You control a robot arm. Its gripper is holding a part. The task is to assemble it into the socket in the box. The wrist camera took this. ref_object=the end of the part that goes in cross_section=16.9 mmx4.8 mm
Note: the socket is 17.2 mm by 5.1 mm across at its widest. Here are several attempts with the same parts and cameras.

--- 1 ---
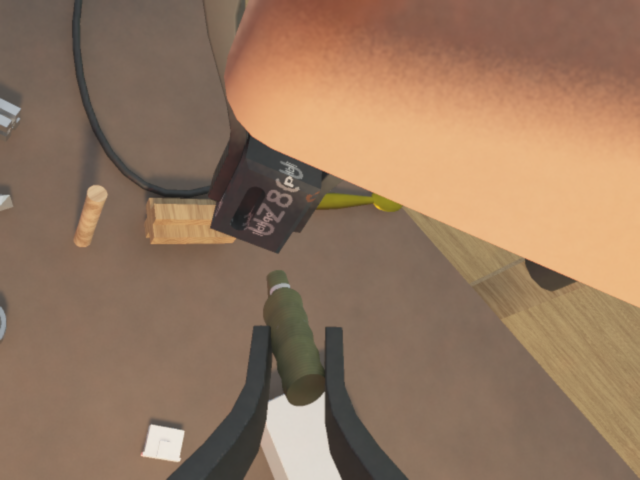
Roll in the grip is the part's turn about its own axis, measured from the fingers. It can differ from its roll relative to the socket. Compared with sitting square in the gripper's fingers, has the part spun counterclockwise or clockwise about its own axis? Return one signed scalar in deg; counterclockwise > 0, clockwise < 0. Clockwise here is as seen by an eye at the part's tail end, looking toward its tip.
-2
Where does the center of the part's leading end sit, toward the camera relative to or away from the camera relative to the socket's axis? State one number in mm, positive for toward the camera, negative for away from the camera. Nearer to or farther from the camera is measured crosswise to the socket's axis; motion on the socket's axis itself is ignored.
-2.8
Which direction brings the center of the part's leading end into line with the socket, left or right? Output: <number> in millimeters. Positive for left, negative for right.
10.3
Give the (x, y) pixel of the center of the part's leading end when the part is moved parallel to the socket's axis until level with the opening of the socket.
(283, 222)
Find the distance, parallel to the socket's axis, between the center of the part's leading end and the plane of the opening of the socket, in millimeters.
24.4 mm

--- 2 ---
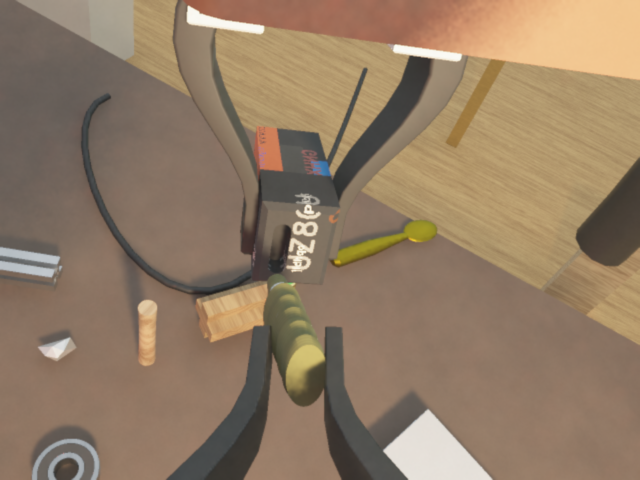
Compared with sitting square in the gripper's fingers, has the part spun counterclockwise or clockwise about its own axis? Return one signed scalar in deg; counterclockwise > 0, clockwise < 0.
1
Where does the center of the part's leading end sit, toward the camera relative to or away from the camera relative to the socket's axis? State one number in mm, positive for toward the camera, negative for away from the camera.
-0.3
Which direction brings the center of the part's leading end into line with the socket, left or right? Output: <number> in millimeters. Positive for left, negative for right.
-2.1
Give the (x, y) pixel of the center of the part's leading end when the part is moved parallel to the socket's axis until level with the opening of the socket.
(272, 251)
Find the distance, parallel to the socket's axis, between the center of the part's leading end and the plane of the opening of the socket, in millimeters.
21.1 mm

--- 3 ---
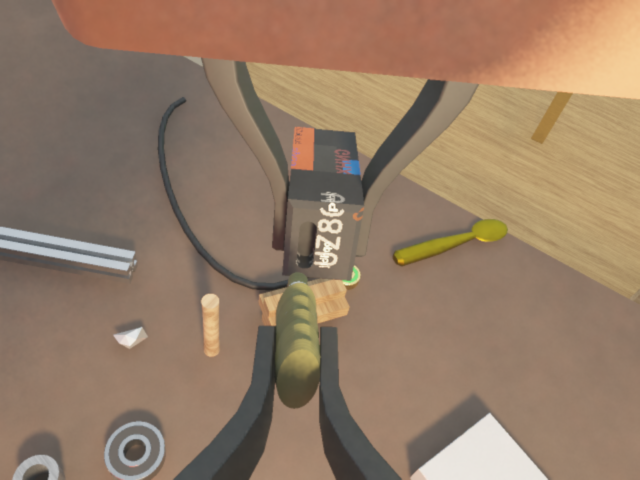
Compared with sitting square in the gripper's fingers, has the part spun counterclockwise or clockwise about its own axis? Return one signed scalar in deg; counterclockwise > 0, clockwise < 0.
-6
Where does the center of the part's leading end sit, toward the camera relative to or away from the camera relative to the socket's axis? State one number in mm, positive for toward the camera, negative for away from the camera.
2.6
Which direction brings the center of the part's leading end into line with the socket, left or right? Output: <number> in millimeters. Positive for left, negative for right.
-2.4
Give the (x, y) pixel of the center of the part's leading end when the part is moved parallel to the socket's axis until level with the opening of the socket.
(298, 238)
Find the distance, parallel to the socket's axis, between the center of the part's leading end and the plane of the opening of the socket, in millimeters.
26.3 mm
